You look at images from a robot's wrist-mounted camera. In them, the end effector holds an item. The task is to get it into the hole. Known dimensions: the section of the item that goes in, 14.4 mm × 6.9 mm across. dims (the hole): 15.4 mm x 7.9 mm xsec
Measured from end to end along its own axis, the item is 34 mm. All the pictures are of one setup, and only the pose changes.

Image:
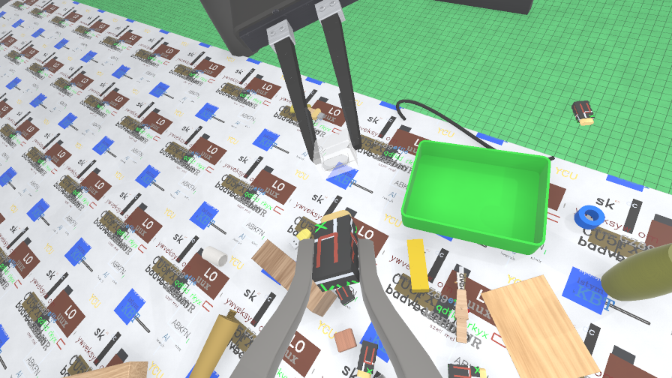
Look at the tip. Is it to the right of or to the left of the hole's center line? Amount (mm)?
0.0 mm

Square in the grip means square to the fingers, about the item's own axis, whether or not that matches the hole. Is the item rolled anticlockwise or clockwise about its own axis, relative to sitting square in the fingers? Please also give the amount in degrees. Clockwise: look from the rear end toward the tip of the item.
24° anticlockwise

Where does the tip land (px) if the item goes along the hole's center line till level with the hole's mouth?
x=335, y=164

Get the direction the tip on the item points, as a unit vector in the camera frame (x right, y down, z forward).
[0.00, -0.62, 0.79]

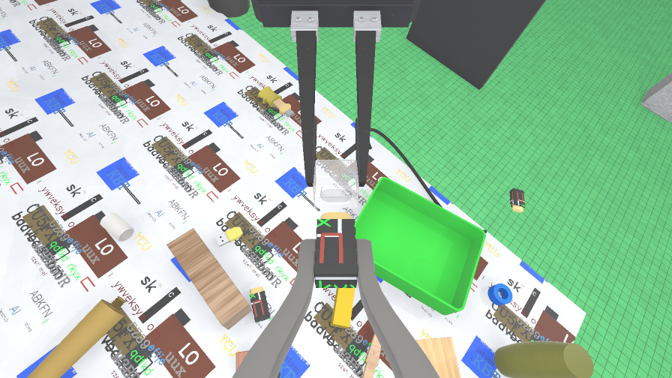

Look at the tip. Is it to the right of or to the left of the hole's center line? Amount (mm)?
0.0 mm

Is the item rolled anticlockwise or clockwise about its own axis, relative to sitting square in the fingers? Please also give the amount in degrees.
0°

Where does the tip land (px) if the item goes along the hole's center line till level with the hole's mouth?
x=336, y=197

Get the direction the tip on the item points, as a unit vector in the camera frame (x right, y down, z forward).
[0.00, -0.62, 0.79]

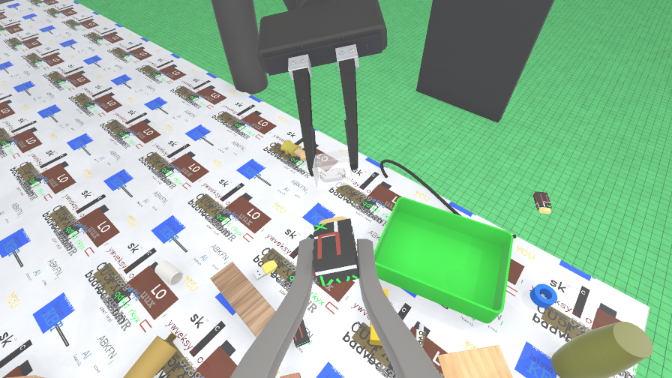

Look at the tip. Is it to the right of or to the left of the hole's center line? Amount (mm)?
2.0 mm right

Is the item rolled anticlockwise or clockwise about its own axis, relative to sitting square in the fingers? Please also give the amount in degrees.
12° anticlockwise

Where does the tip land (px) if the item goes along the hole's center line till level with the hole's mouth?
x=335, y=178

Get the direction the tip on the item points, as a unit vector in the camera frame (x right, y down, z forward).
[-0.04, -0.43, 0.90]

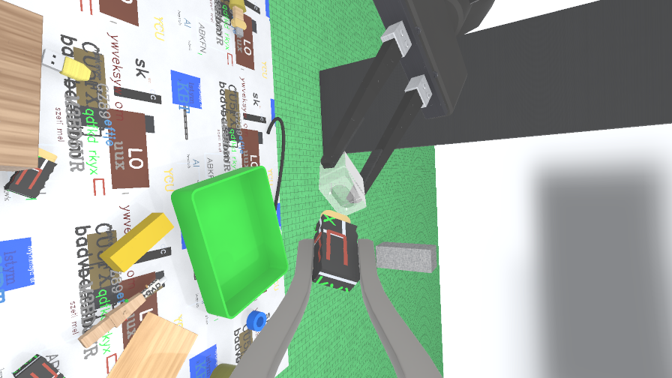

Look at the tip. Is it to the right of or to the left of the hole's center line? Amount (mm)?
3.7 mm left

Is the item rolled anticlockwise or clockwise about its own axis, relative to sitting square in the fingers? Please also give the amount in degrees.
26° clockwise

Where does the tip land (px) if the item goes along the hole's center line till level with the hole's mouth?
x=335, y=201

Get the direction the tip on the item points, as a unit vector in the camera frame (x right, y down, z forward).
[-0.01, -0.61, 0.79]

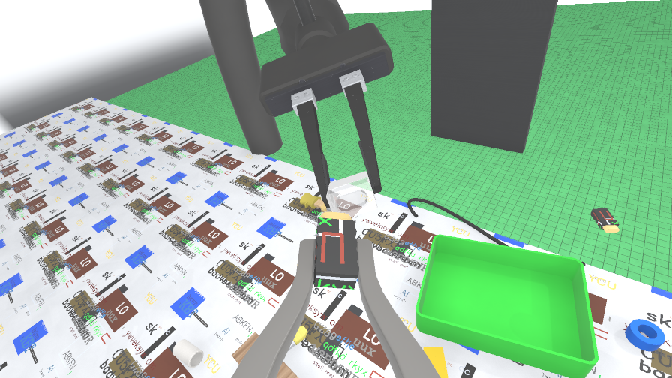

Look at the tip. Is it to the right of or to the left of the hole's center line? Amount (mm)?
7.1 mm left

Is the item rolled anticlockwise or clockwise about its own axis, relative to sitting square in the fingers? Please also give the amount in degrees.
7° clockwise

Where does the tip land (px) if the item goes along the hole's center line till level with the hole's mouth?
x=337, y=208

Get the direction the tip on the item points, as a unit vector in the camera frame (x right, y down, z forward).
[0.00, -0.62, 0.79]
